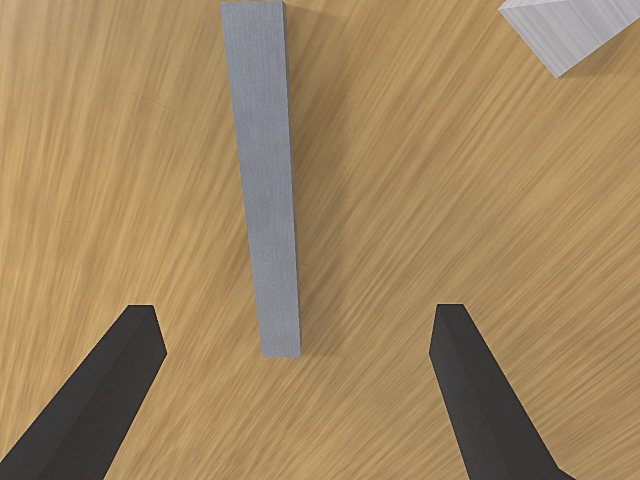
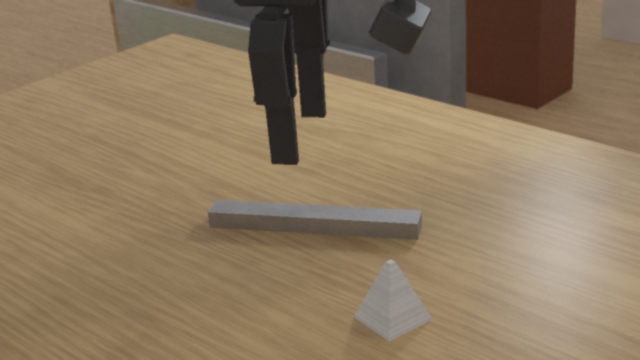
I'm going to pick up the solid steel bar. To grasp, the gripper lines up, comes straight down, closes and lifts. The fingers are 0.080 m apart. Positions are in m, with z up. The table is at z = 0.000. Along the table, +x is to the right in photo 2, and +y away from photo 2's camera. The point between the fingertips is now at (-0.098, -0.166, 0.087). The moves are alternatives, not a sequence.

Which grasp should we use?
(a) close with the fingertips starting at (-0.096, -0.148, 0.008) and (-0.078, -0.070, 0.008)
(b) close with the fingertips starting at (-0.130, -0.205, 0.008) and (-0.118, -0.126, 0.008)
(b)

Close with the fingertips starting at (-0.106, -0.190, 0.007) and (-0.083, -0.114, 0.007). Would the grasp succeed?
Yes

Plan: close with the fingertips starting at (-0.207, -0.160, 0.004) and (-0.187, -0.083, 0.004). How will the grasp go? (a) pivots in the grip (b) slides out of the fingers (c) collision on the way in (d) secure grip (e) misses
e

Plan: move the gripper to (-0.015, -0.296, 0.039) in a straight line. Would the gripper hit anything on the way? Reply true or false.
false

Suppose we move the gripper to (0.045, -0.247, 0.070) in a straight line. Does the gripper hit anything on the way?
No

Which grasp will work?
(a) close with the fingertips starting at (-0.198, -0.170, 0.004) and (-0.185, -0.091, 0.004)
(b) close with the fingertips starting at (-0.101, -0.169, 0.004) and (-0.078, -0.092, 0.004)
(b)

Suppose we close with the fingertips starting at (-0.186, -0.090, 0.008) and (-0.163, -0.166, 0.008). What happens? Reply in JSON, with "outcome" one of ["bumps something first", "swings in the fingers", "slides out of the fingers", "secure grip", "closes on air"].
{"outcome": "swings in the fingers"}

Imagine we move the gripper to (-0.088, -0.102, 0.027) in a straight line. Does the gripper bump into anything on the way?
No.

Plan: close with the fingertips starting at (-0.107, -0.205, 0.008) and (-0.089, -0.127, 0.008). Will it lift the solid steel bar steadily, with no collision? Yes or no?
Yes

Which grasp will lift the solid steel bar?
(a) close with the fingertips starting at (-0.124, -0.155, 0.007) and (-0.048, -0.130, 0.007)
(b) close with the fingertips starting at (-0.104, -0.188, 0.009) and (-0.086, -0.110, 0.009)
(b)

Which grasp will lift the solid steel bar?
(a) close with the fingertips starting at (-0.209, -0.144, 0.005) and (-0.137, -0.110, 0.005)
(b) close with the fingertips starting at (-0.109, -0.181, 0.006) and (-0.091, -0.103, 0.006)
(b)
